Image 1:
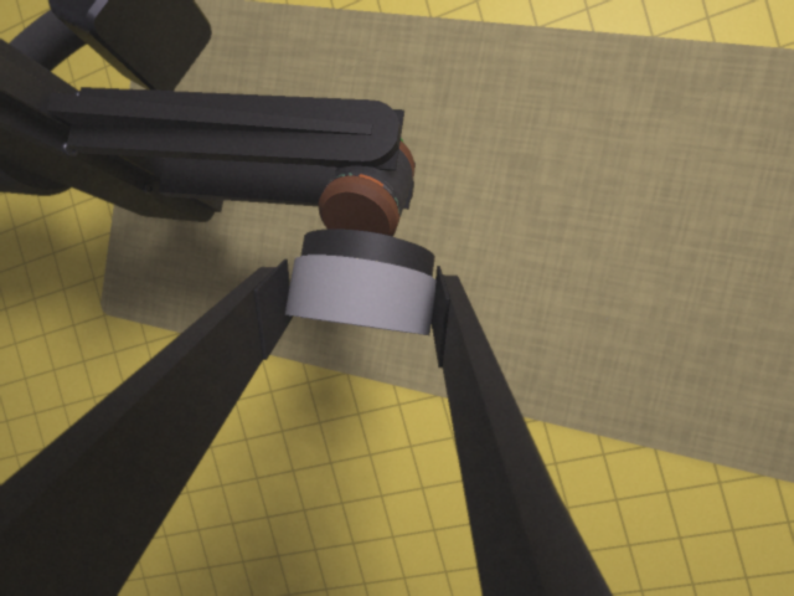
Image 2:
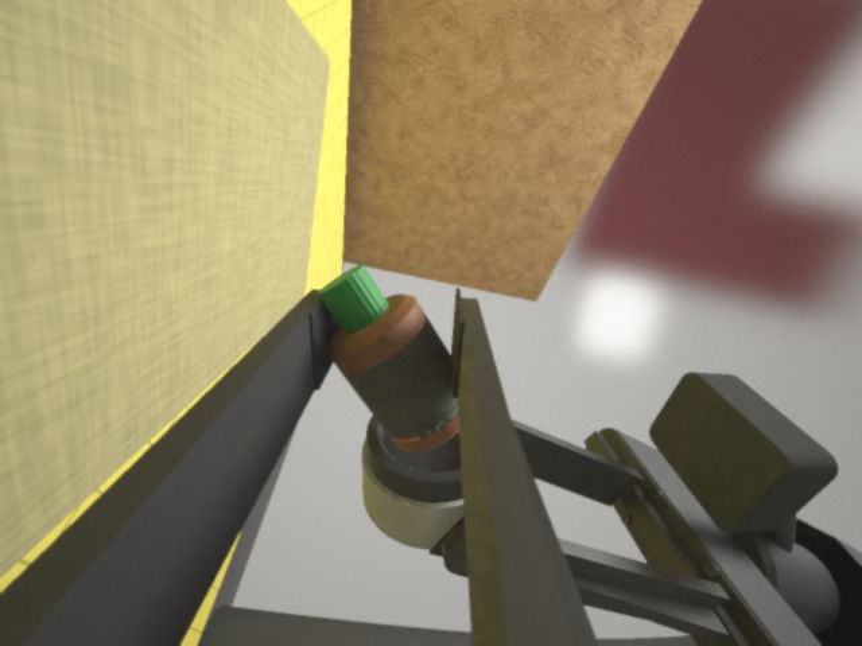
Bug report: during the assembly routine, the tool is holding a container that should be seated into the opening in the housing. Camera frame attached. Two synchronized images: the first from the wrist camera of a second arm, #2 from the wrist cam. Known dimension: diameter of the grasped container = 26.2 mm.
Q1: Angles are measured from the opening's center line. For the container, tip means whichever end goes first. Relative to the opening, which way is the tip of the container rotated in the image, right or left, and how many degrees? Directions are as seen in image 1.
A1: Left, 9 degrees
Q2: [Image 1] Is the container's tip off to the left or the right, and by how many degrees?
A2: The left, 9°
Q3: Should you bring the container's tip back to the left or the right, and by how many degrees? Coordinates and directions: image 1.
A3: The right, 9°
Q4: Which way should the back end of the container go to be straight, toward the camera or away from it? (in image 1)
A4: Toward the camera, by 32°.
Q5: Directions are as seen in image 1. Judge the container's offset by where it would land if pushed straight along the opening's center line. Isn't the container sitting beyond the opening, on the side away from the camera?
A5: Yes
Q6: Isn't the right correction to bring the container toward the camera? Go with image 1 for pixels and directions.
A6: Yes
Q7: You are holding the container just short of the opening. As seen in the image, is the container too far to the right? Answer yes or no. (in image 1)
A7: No
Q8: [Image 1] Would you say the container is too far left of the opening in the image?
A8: Yes
